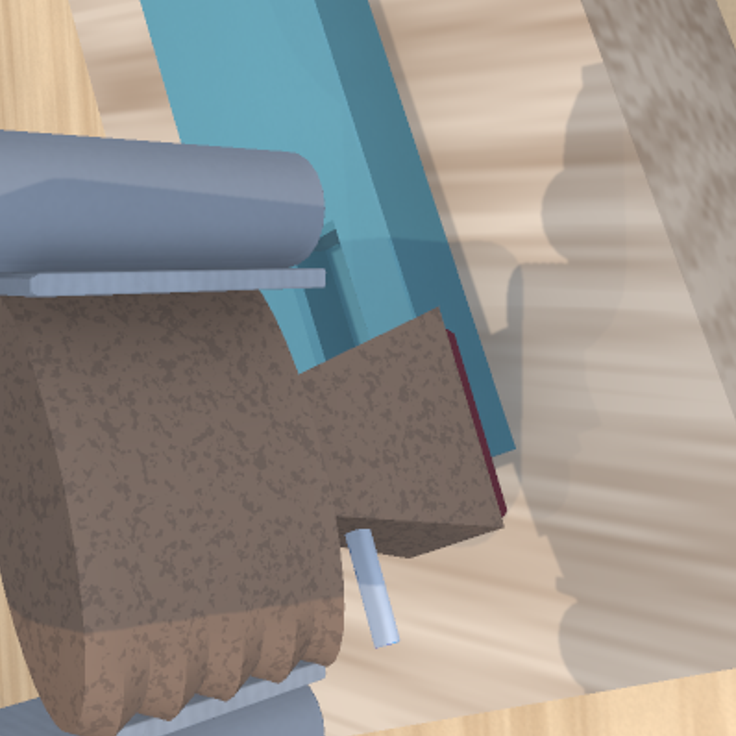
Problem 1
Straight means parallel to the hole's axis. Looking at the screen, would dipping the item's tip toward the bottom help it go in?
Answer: No

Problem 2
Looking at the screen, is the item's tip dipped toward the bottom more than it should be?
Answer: Yes

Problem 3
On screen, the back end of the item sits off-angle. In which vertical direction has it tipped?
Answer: Up

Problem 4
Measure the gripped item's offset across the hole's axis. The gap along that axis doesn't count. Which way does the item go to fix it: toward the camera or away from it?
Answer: Away from the camera, 19.5 mm.

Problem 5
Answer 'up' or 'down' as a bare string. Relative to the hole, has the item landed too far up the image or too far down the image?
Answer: down

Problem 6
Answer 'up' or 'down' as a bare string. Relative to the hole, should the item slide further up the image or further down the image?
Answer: up

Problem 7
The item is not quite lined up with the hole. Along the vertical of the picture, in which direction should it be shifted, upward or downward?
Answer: Upward

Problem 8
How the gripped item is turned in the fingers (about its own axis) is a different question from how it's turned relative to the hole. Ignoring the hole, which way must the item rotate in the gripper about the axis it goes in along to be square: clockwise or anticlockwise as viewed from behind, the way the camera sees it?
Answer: clockwise
